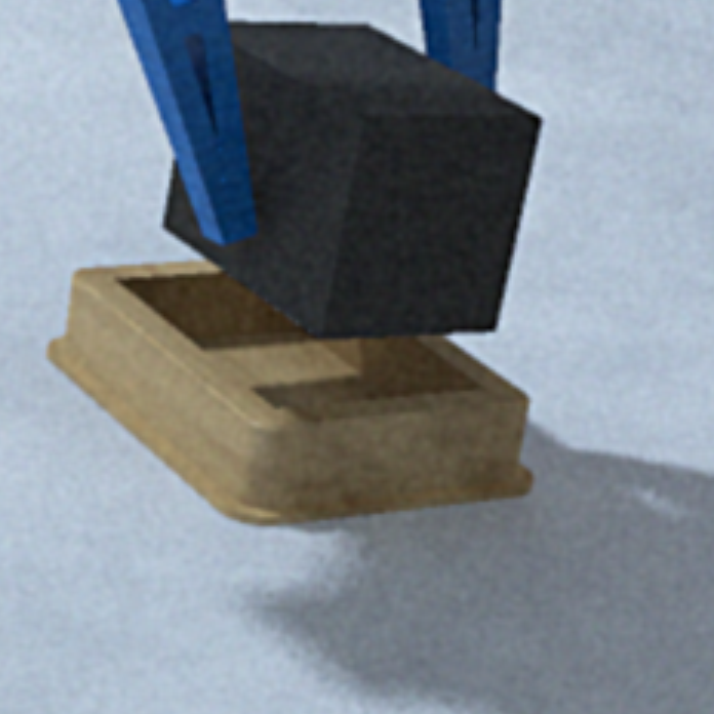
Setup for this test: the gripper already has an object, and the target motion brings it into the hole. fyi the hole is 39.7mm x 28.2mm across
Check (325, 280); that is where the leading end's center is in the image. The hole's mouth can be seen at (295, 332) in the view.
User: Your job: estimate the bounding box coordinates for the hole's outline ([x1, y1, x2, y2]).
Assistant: [113, 265, 486, 408]

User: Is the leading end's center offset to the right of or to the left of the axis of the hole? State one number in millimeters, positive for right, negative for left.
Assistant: 3

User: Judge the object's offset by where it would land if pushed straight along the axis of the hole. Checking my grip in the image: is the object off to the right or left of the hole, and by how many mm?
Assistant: Right, 3 mm

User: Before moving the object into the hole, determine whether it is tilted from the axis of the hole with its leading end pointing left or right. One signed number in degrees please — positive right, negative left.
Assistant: -2

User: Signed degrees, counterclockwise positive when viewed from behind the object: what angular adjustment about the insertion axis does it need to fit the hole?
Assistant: -2

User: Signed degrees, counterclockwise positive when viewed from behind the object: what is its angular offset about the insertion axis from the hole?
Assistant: +2

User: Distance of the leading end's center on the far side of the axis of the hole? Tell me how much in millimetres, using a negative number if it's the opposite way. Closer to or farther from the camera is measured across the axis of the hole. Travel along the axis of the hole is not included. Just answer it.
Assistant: -4

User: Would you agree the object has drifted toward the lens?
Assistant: Yes

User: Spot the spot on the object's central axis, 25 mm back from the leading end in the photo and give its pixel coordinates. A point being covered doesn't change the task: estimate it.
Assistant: (365, 71)

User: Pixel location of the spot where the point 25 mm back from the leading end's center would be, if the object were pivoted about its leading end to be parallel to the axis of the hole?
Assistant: (357, 71)

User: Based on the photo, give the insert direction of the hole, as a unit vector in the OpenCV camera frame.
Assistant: [-0.12, 0.91, 0.40]

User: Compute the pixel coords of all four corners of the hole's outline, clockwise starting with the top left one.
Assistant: (113, 278), (313, 265), (486, 388), (274, 408)

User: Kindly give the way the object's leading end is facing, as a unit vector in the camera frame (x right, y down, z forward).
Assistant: [-0.16, 0.91, 0.38]

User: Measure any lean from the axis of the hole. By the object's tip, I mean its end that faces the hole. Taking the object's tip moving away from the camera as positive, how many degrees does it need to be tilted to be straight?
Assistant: 2°
